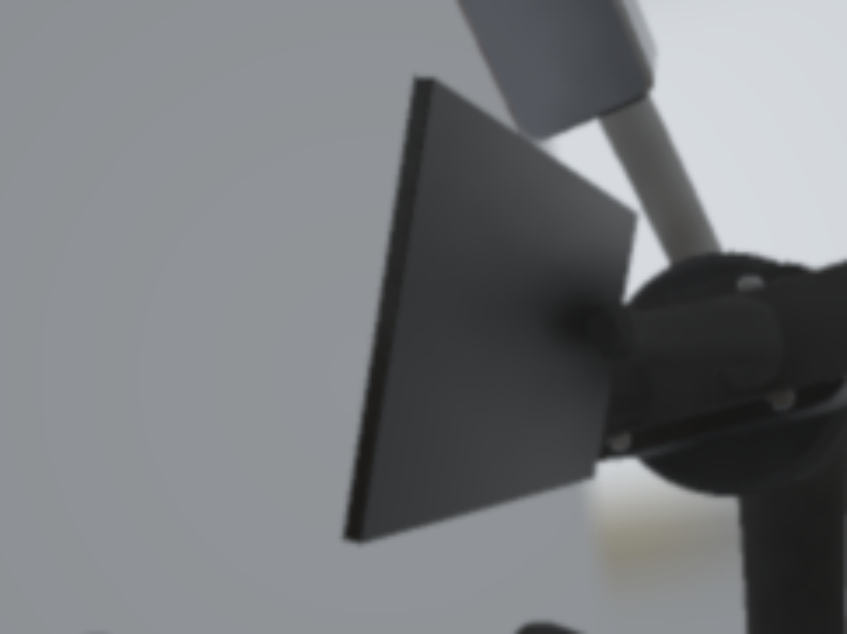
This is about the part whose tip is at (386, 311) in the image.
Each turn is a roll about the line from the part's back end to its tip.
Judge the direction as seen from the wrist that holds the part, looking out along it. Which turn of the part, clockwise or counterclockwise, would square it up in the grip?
clockwise
